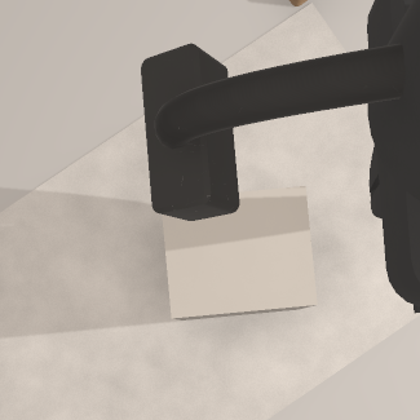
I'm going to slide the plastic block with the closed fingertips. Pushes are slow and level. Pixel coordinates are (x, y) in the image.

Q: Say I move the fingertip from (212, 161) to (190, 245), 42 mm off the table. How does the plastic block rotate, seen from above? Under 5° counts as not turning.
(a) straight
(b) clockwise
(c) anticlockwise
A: c
